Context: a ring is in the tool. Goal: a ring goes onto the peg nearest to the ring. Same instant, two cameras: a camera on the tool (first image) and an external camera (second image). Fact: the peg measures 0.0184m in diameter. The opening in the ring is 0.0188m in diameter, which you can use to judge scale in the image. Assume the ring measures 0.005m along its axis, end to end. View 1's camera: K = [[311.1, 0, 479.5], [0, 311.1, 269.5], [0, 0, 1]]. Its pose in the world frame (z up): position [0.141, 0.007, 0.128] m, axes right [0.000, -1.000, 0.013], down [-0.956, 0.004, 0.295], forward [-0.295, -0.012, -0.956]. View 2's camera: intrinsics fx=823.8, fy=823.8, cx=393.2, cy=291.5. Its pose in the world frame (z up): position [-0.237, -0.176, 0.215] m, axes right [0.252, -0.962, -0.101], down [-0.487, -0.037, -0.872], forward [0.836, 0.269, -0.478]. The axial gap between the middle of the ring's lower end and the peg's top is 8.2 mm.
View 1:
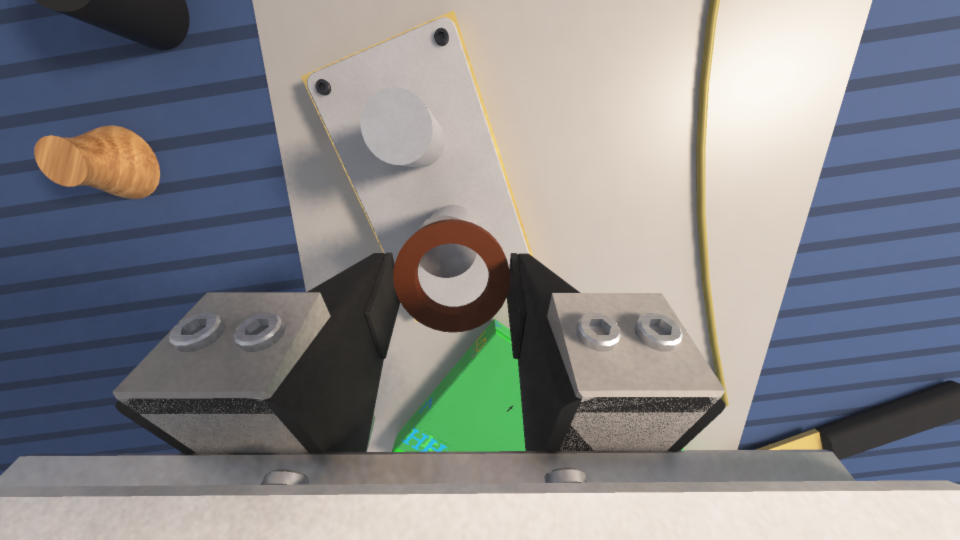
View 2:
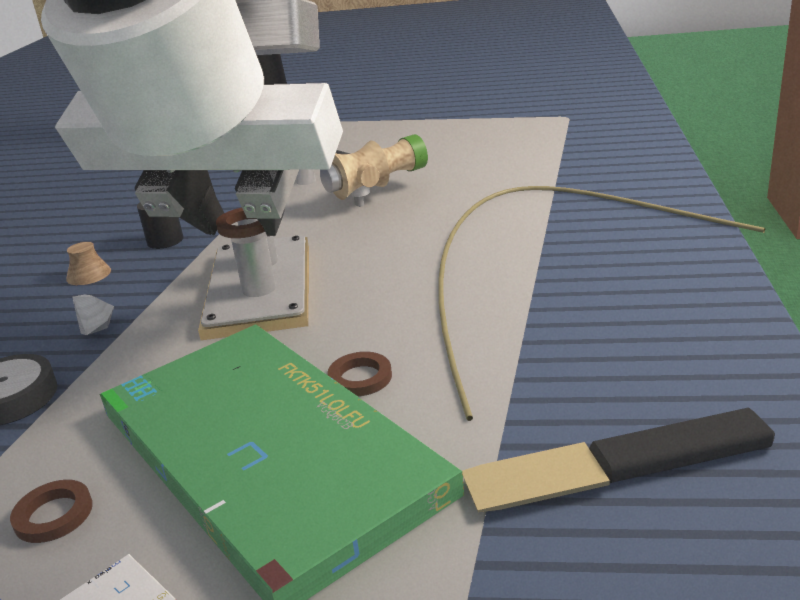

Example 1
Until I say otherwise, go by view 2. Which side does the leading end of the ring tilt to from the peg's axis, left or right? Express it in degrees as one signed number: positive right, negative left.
0
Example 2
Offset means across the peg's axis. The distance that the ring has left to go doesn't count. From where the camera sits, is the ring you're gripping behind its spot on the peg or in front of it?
In front
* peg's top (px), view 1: [445, 247]
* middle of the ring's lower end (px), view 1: [453, 274]
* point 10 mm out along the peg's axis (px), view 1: [441, 256]
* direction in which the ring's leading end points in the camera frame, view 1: [-0.01, -0.29, 0.96]
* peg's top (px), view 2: [248, 236]
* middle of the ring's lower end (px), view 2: [246, 226]
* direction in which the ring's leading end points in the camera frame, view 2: [0.10, 0.87, 0.48]
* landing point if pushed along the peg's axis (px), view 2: [249, 240]
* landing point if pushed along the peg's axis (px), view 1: [455, 265]
